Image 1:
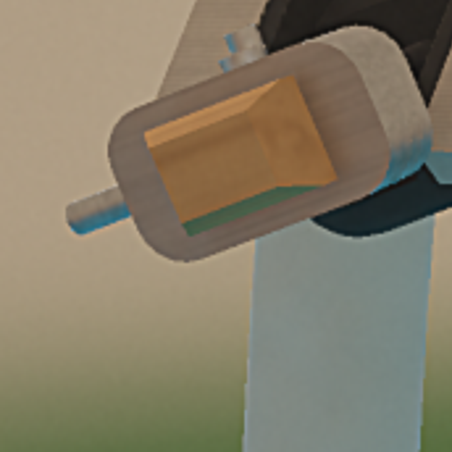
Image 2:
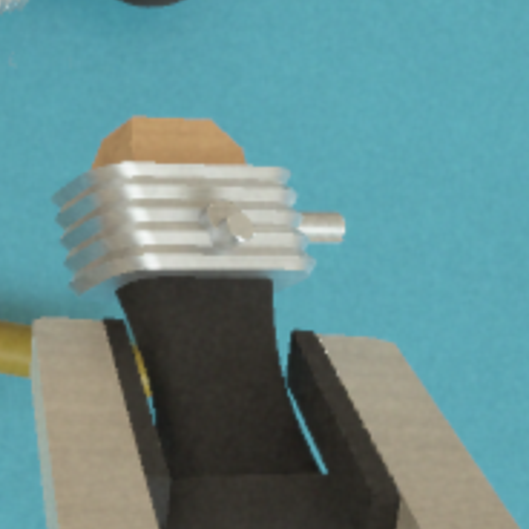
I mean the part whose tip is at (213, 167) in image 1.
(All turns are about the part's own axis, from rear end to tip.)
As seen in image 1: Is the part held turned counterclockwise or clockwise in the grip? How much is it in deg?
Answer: Counterclockwise, 20°
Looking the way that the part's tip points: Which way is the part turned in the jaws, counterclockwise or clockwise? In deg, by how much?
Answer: Clockwise, 20°
